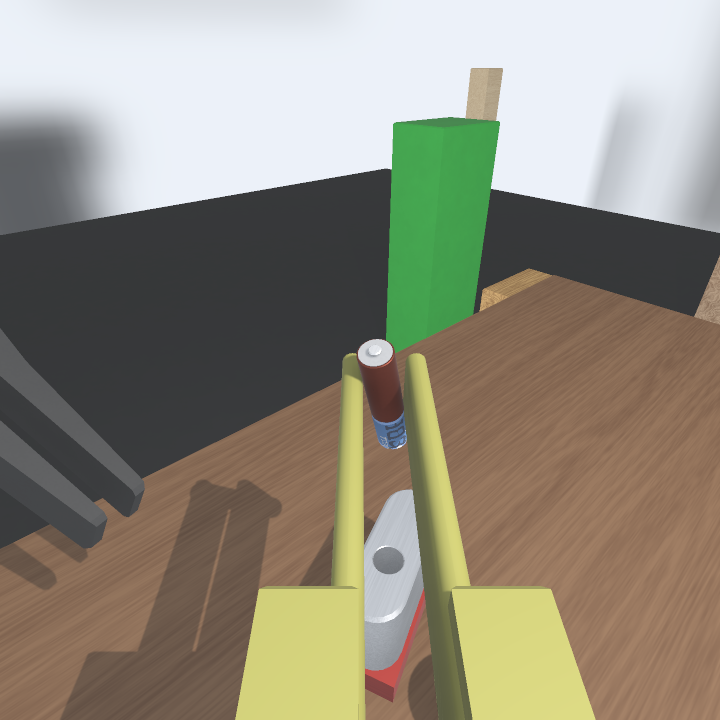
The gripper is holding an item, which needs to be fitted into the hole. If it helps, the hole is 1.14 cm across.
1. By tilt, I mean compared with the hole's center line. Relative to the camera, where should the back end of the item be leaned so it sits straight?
Away from the camera
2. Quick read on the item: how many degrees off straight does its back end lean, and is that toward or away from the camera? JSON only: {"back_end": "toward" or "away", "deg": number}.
{"back_end": "toward", "deg": 19}
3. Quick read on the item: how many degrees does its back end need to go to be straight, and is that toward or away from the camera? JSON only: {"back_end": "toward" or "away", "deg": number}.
{"back_end": "away", "deg": 19}
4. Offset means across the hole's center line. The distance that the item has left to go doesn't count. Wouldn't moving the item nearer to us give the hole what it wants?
Yes
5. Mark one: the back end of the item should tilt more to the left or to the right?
right
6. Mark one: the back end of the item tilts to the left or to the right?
left
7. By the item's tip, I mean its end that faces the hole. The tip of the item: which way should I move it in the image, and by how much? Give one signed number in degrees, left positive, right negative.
8°
